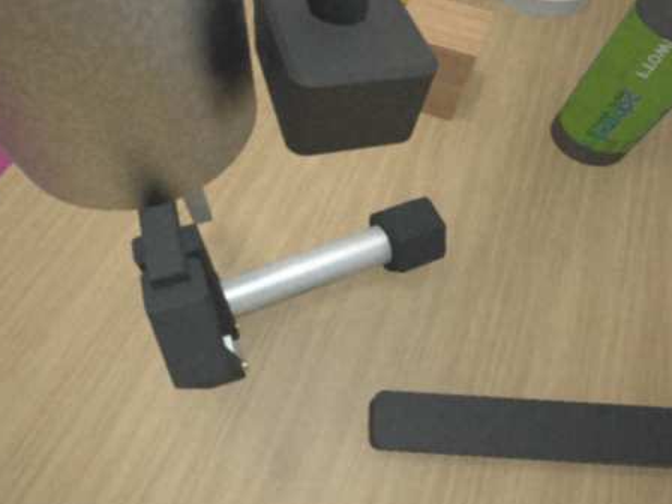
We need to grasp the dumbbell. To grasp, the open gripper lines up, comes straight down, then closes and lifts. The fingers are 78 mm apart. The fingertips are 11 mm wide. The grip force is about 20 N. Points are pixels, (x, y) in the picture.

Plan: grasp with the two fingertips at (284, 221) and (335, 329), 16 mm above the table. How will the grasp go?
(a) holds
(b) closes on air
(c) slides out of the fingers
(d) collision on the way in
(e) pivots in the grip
a
